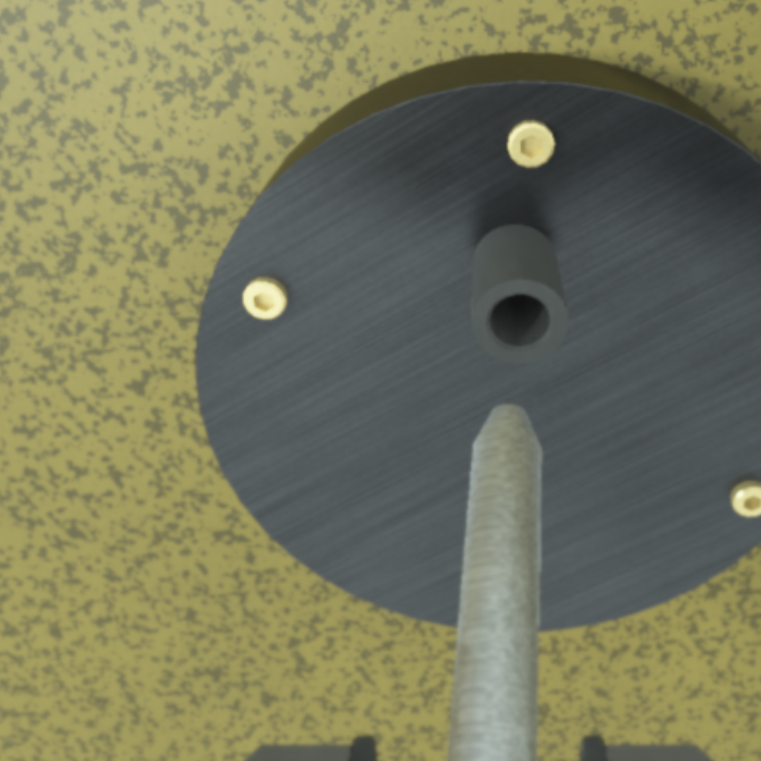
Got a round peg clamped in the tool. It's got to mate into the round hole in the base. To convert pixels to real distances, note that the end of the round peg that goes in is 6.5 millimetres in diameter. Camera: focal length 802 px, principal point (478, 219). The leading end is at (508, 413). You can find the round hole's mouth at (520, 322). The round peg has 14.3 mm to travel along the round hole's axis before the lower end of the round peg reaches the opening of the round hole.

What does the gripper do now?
Tilt the round peg's back end 6 degrees right and 20 degrees towards the camera, pivoting on its leading end. Shift the round peg 0.002 m right and 0.002 m towards the camera. Then guide it straight in.

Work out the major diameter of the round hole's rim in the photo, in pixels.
60 px

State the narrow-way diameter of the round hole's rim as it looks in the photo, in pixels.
52 px

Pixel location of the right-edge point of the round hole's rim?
(550, 320)

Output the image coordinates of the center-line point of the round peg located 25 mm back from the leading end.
(494, 699)

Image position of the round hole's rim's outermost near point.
(518, 296)

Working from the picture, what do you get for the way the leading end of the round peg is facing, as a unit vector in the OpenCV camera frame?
[0.07, -0.69, 0.72]

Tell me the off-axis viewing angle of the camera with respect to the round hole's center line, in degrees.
31 degrees

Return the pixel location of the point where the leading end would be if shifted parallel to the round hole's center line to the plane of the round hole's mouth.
(504, 336)

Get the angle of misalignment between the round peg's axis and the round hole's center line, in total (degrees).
21 degrees
